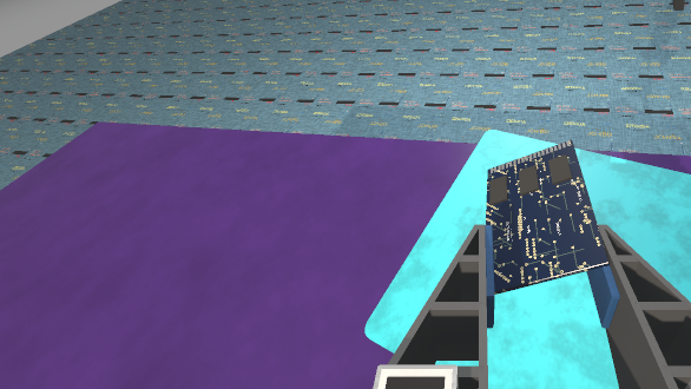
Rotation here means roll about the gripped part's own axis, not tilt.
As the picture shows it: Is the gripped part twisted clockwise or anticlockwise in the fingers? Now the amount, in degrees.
27° anticlockwise
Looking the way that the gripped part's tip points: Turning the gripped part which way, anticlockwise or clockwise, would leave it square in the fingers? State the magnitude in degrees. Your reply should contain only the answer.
27° clockwise
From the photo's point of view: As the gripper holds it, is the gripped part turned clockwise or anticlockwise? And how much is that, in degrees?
27° anticlockwise
